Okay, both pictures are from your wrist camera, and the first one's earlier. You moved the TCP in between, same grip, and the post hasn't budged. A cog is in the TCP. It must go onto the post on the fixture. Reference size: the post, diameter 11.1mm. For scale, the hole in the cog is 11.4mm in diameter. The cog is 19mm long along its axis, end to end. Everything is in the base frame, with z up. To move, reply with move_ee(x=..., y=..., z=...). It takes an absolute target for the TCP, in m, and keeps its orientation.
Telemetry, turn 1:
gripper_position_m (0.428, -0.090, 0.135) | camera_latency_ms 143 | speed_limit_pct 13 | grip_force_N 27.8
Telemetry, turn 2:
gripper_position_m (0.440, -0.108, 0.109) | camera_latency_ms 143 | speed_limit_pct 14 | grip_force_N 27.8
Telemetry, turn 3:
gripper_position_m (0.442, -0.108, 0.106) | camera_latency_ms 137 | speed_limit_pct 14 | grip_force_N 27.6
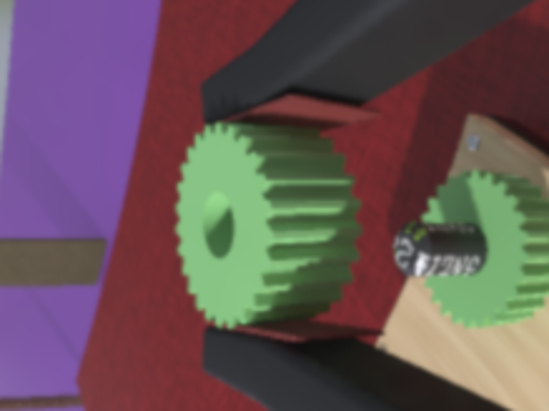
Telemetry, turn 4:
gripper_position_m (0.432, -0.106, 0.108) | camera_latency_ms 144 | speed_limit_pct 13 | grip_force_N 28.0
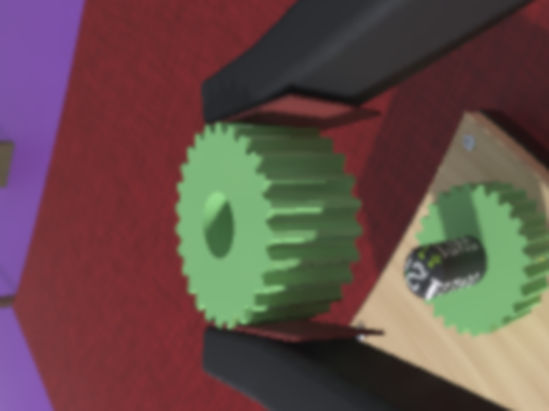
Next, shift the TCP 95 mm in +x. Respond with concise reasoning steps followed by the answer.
Now at (0.432, -0.106, 0.108)
Move by (0.095, 0.000, 0.000)
x: 0.432 + 0.095 = 0.527
y: -0.106 + 0.000 = -0.106
z: 0.108 + 0.000 = 0.108
Answer: move_ee(x=0.527, y=-0.106, z=0.108)
